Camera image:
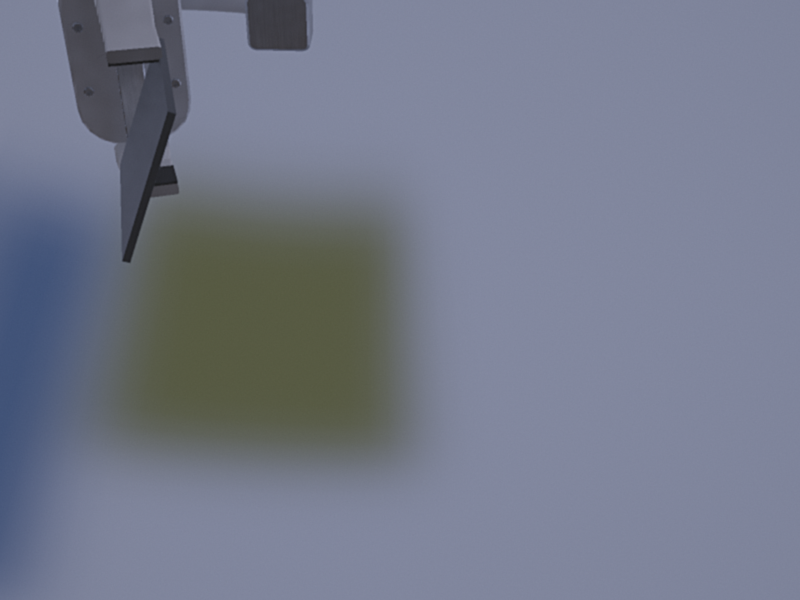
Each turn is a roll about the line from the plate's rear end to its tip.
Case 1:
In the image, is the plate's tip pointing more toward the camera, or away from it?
toward

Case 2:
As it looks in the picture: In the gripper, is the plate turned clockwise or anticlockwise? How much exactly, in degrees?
clockwise, 22 degrees

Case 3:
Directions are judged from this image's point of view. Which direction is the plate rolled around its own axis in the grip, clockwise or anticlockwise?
clockwise
